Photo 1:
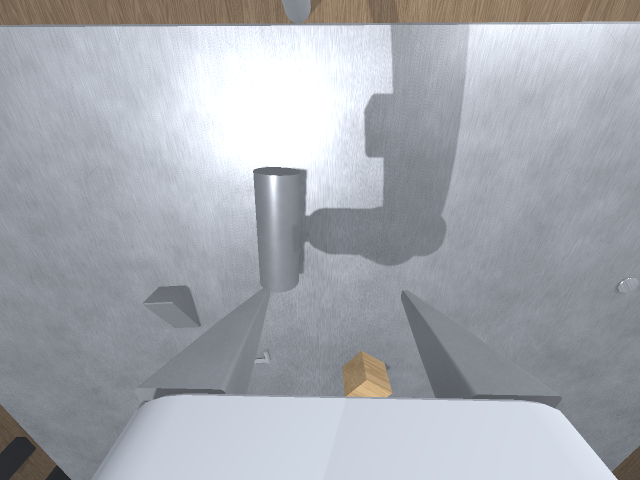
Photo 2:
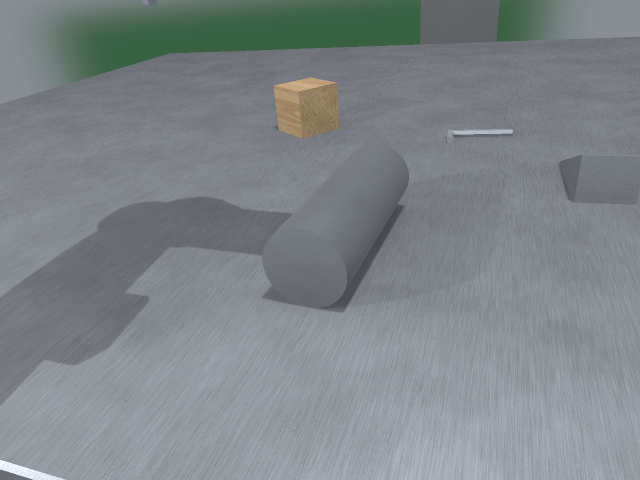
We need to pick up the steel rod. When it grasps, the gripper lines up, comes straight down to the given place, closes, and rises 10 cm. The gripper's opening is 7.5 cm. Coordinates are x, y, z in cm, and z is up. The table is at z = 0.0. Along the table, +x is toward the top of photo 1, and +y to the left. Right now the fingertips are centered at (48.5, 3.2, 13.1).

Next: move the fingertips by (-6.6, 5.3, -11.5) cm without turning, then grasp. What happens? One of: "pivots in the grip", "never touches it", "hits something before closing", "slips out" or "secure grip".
pivots in the grip
